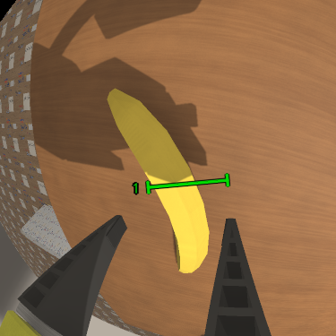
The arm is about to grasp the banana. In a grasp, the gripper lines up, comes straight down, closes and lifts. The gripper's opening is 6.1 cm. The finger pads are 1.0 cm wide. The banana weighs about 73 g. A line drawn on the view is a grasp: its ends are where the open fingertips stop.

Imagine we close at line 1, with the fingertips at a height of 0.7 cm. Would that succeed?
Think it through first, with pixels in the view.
Open fingertips: [148, 187] and [227, 180]
Way in: clear.
The fingers overlap it by 1.8 cm from their tips.
Width at the pads: 2.9 cm
Once gripped, the pads press on it about 5° from head-on.
Weight: about 73 g
Center of mass: [173, 204], 1.5 cm horizontally from the middle of where it's gripped
The pads can hold that.
Answer: Yes.
